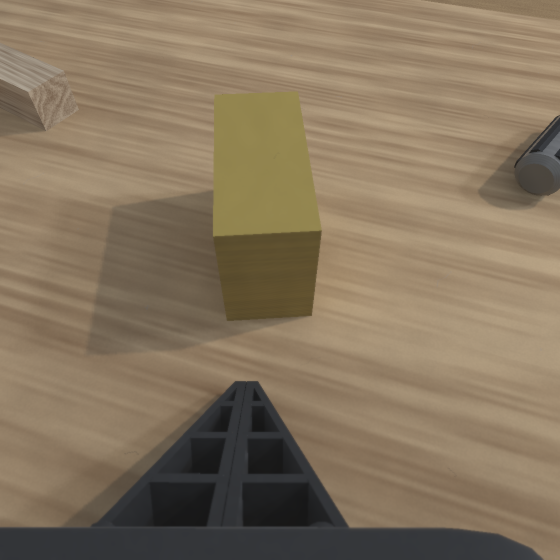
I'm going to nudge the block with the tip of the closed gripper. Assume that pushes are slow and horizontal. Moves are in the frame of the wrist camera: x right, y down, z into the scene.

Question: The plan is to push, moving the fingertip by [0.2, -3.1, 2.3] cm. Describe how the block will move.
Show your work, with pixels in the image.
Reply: The push goes from [246, 388] to [256, 292].
In the image, it goes mostly up.
The center of mass is at [262, 204]. Projected to the push's height, it's at [263, 239].
The push's line passes through the center of mass.
Pushing up, through the center of mass, slides it with almost no turn.
Answer: It slides along with almost no turn.
